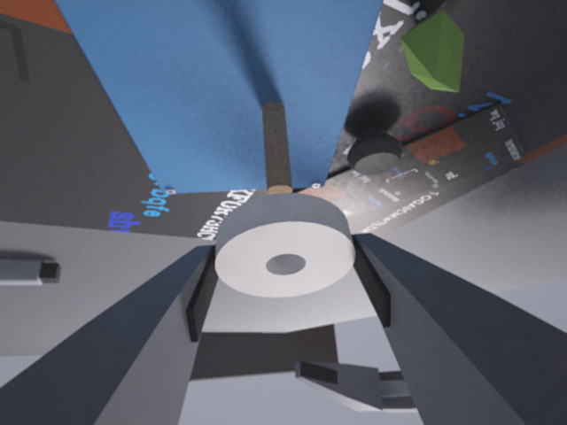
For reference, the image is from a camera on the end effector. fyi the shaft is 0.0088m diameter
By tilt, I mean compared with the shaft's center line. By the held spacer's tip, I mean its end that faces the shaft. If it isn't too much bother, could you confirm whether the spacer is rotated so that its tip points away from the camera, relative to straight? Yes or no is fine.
Yes
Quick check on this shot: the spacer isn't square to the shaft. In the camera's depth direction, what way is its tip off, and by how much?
Away from the camera, 16.2°
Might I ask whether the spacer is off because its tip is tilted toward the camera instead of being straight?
No
